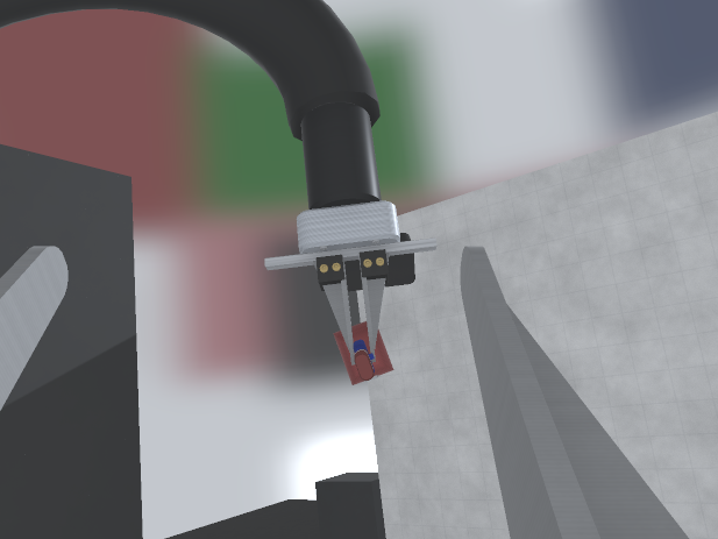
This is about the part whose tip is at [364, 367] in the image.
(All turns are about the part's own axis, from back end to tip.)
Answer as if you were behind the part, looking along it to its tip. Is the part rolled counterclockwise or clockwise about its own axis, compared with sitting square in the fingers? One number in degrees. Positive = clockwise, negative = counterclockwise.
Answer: 14
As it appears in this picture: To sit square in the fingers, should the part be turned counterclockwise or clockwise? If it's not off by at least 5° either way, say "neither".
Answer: clockwise
